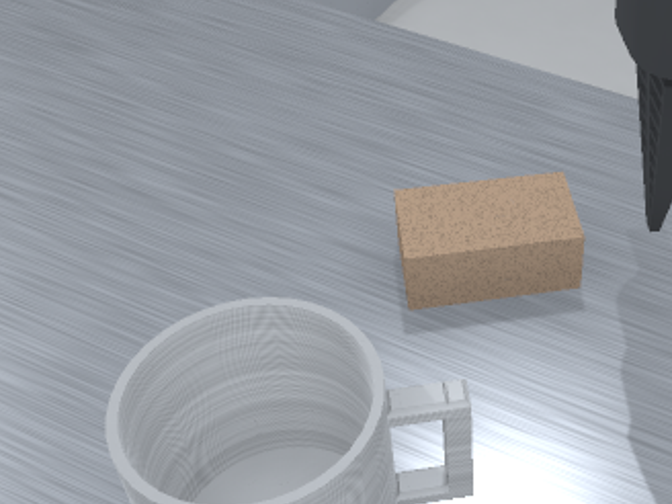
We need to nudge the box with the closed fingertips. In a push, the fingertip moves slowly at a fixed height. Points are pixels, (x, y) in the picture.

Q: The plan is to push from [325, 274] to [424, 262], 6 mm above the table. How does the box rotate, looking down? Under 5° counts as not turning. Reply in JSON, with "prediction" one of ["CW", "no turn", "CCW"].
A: {"prediction": "no turn"}

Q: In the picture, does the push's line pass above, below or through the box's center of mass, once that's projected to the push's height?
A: Through it

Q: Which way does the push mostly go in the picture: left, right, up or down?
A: right
